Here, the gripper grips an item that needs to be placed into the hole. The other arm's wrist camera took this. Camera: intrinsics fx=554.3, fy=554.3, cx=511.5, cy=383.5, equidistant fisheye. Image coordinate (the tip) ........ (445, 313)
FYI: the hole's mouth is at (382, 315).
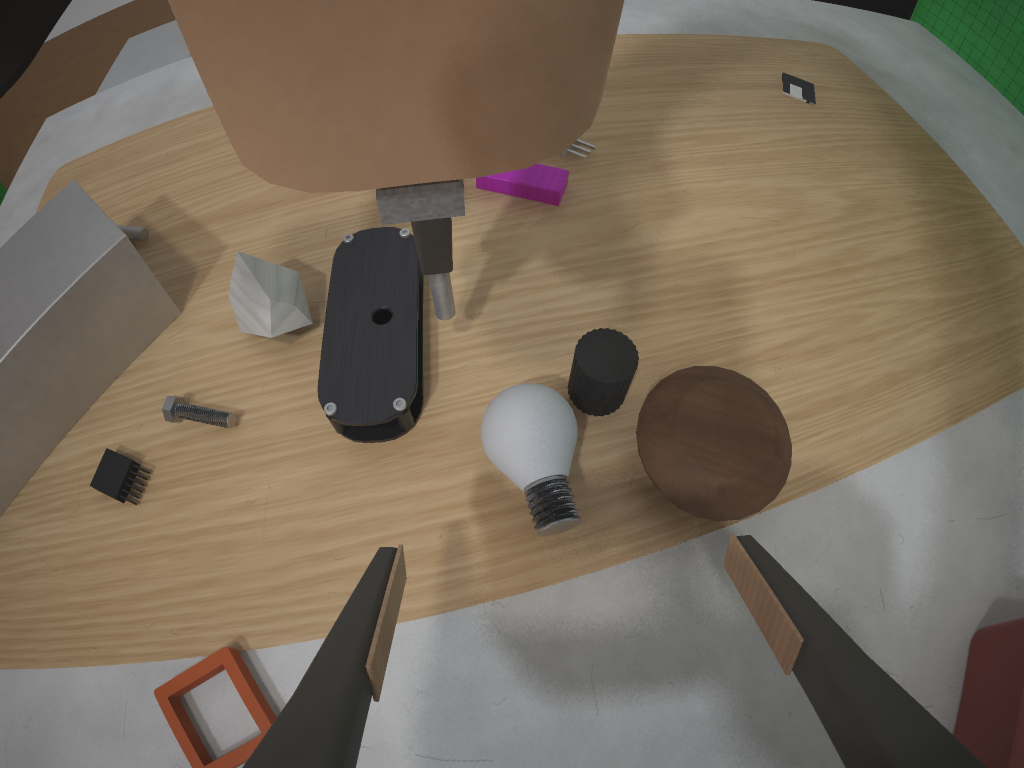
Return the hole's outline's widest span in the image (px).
20 px

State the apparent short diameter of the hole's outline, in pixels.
16 px

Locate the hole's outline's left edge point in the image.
(372, 317)

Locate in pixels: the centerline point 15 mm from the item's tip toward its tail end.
(439, 278)

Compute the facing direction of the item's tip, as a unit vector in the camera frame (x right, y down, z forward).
[0.04, 0.61, 0.79]

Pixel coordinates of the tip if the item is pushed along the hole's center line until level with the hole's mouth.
(447, 324)

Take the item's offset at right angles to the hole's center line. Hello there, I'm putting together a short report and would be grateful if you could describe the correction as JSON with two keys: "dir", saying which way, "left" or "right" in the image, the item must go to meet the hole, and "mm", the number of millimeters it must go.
{"dir": "left", "mm": 21.2}

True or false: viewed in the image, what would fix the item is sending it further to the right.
False

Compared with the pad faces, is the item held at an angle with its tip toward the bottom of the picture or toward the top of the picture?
Down

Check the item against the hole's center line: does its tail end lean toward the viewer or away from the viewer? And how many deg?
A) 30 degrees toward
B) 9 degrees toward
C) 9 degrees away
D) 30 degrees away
C

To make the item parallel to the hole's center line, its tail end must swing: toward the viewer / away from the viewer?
Toward

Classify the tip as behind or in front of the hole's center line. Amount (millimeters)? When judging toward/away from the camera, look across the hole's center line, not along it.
In front, 10.4 mm

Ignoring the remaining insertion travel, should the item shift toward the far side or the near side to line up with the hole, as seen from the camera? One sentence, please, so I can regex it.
It should shift toward the far side.
